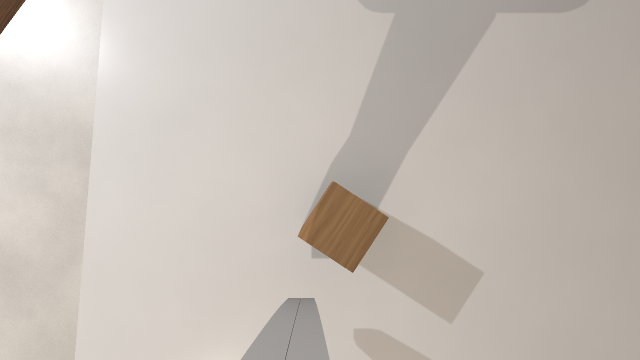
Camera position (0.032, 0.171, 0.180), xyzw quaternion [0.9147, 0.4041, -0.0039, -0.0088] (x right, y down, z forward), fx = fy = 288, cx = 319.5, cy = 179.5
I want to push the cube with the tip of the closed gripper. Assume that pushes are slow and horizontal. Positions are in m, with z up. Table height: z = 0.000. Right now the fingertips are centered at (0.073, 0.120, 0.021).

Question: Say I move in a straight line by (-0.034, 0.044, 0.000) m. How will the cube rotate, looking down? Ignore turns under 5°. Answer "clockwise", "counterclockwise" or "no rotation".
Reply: clockwise

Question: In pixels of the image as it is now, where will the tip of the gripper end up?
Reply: (319, 203)

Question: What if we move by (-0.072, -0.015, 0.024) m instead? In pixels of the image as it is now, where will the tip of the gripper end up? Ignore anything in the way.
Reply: (171, 231)

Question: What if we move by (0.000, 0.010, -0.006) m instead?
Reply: (314, 287)
